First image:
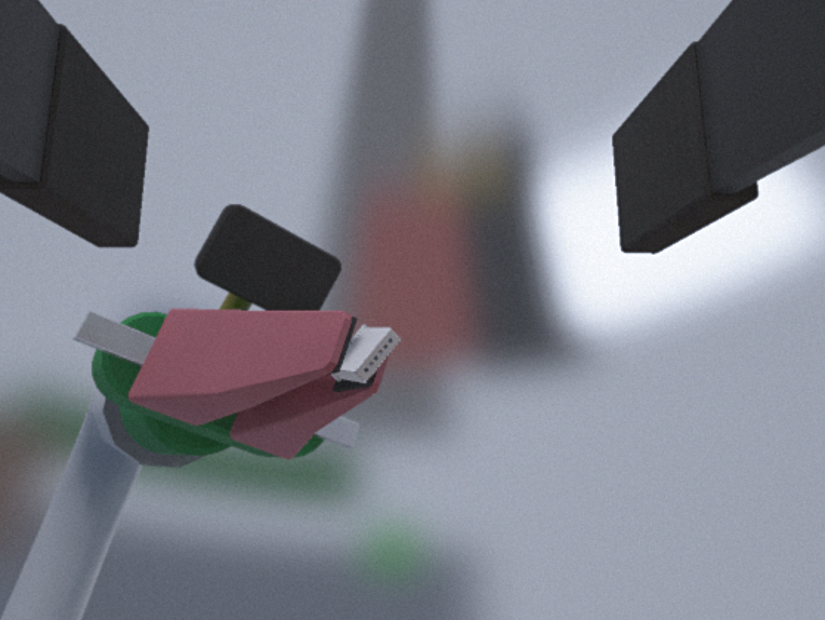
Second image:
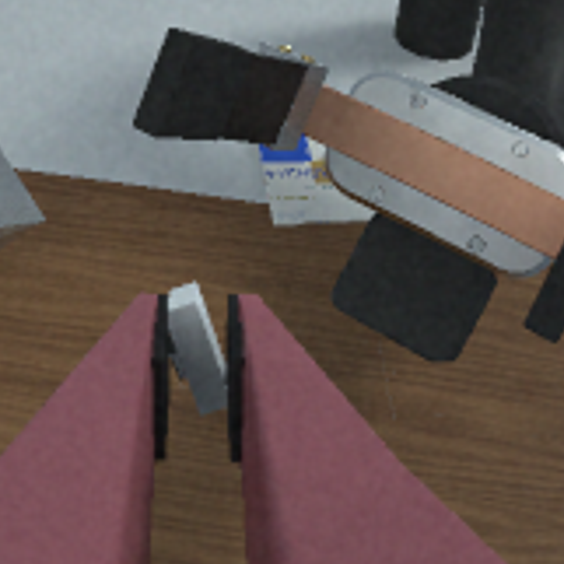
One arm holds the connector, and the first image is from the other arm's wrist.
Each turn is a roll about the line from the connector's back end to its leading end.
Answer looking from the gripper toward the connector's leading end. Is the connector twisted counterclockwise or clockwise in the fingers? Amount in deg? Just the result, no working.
19 deg counterclockwise

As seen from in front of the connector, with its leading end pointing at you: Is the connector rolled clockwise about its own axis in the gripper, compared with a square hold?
yes

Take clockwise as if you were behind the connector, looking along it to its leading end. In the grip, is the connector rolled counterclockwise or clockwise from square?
counterclockwise
